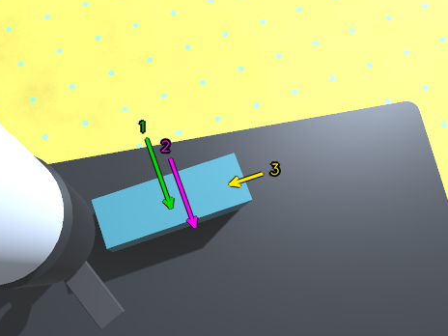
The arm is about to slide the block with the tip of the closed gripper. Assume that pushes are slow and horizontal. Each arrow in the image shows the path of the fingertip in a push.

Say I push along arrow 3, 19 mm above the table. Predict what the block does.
It slides along with almost no turn.
